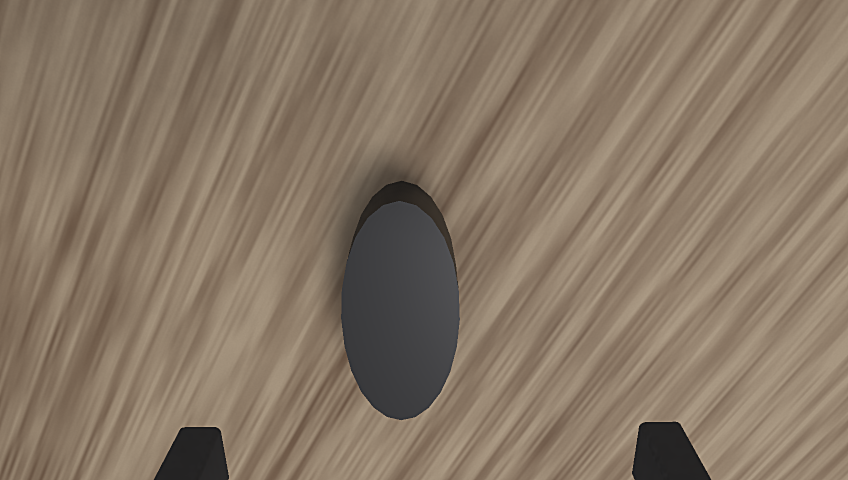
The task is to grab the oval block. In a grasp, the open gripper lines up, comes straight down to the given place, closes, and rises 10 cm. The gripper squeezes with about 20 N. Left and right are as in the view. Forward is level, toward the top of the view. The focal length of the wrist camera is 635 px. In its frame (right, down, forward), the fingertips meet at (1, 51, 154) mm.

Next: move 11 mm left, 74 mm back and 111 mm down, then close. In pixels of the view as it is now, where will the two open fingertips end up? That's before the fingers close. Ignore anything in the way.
(291, 407) and (512, 404)

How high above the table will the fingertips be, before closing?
9 mm

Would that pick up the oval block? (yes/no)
no
